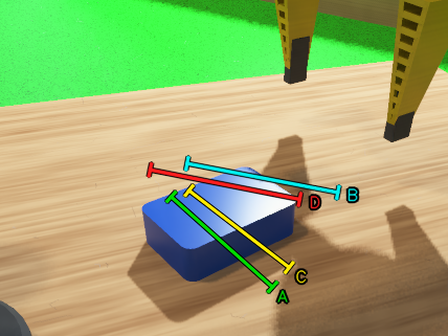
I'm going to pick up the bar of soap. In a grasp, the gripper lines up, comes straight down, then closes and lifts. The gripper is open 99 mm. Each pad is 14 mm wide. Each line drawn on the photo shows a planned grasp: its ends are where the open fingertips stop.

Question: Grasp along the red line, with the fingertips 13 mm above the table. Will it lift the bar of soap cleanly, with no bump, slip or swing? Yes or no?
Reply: No
